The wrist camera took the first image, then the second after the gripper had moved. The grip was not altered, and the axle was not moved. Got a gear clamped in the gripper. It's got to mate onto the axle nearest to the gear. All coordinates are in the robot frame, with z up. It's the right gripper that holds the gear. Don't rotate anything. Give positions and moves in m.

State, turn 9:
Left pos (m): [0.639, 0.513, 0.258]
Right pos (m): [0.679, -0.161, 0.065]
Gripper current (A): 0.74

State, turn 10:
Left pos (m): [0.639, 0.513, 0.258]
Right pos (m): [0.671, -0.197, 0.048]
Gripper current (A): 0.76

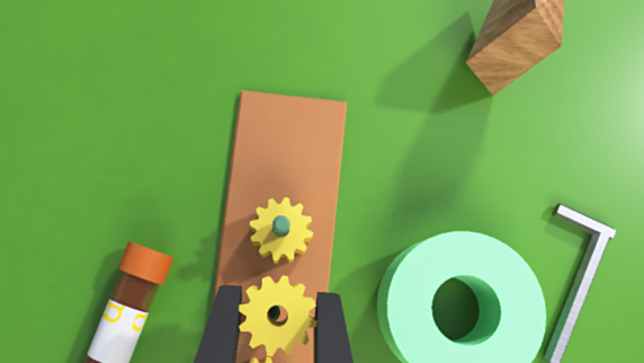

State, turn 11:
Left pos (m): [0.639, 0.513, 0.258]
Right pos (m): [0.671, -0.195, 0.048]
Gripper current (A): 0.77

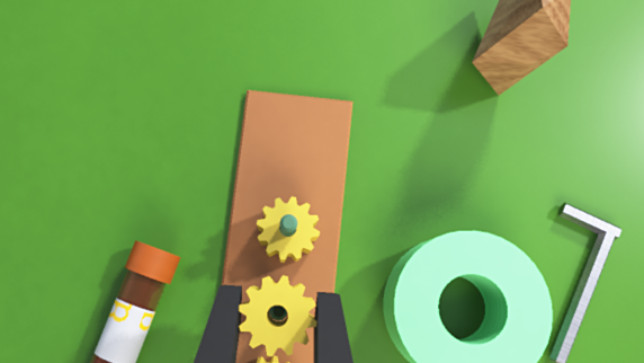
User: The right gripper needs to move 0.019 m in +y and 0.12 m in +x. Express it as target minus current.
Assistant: [0.120, 0.019, 0.000]
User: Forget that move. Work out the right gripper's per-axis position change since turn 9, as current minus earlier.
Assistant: [-0.008, -0.034, -0.017]
